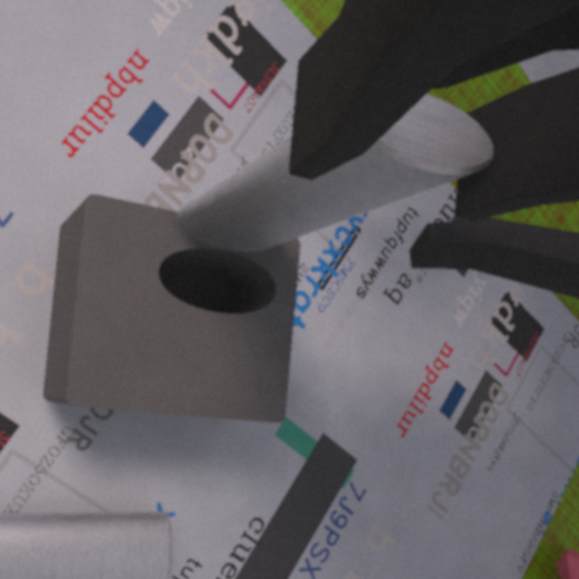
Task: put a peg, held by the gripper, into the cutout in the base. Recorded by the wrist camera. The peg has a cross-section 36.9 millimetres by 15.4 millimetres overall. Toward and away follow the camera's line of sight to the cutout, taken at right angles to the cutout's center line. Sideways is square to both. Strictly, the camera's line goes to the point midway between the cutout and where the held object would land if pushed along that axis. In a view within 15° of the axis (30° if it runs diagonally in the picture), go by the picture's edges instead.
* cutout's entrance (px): [219, 281]
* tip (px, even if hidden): [227, 227]
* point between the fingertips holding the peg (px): [392, 145]
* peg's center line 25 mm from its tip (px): [261, 211]
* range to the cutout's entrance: 23.2 cm
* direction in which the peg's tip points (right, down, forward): [-0.43, -0.01, 0.90]
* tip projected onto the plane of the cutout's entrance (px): [227, 227]

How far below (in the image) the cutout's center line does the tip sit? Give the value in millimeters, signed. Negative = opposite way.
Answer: -15.2

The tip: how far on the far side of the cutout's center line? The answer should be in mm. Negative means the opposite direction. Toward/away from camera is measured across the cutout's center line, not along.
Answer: 9.9

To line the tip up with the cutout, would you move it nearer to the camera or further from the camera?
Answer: nearer
